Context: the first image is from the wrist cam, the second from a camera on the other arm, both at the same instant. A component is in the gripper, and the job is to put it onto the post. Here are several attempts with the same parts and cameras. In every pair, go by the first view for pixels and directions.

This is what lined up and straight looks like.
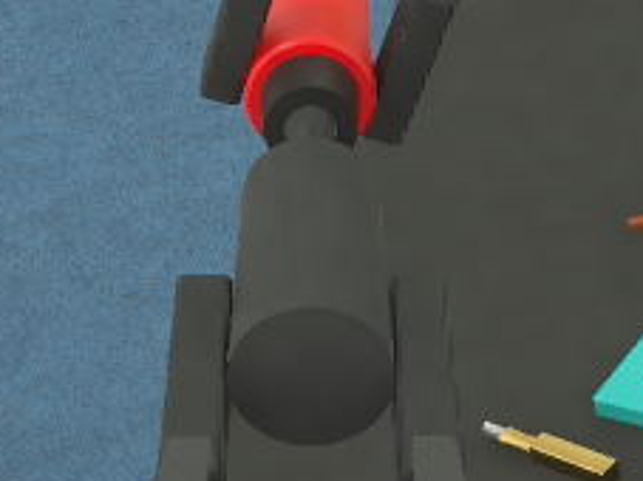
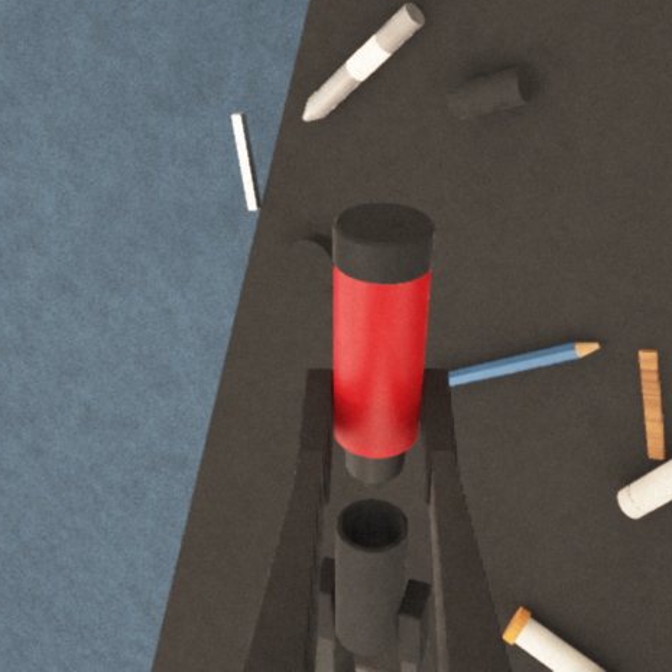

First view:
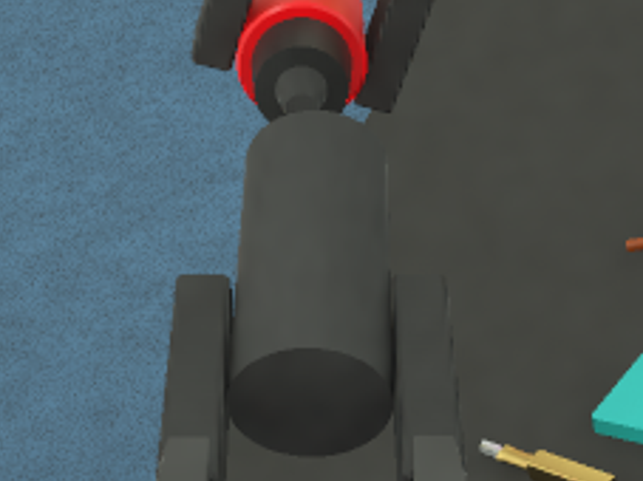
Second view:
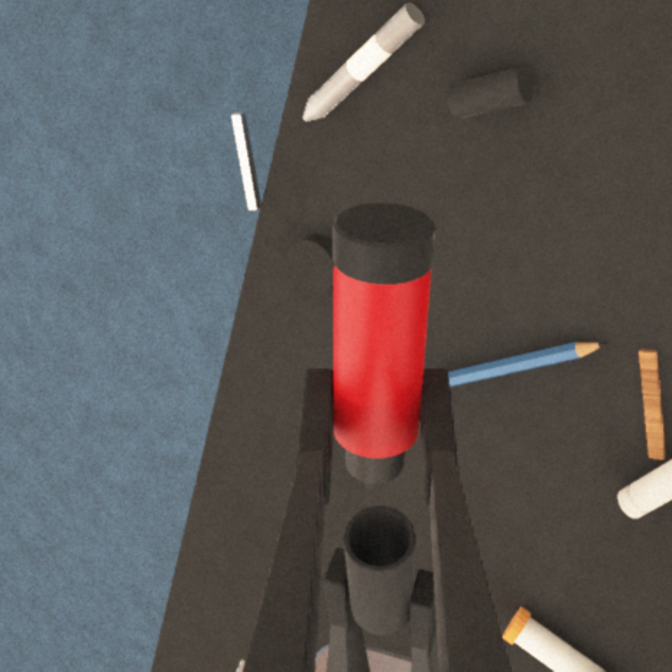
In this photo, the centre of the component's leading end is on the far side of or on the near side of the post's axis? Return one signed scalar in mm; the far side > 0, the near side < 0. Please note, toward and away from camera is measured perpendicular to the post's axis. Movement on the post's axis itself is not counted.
0

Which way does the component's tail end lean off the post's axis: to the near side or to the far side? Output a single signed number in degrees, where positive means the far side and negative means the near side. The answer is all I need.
15

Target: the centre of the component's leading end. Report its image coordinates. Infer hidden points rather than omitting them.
[316, 163]

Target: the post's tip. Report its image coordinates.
[301, 109]

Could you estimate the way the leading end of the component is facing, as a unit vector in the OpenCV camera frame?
[0.02, -0.65, 0.76]

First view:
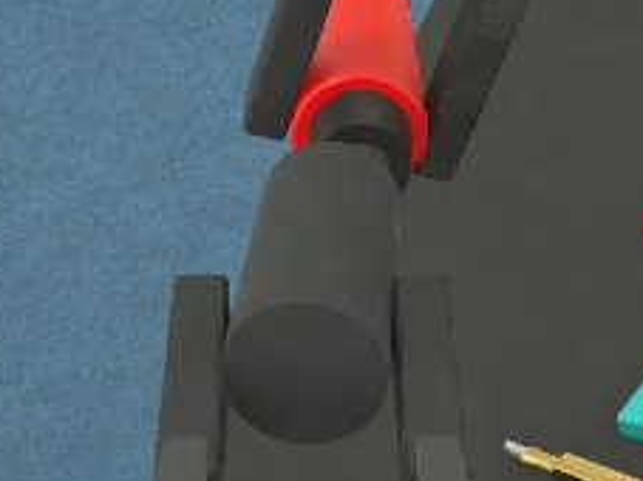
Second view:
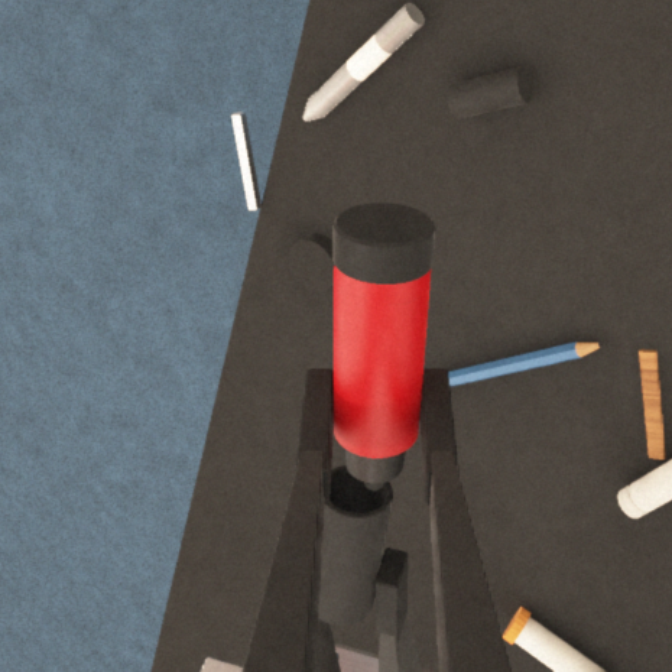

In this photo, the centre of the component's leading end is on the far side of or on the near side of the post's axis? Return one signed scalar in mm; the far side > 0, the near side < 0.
0

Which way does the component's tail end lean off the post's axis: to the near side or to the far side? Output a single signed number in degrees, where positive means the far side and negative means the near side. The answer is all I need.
-2

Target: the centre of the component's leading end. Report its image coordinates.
[331, 203]

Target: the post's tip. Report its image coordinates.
[363, 191]

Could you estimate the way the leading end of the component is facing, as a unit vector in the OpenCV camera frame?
[0.08, -0.44, 0.90]
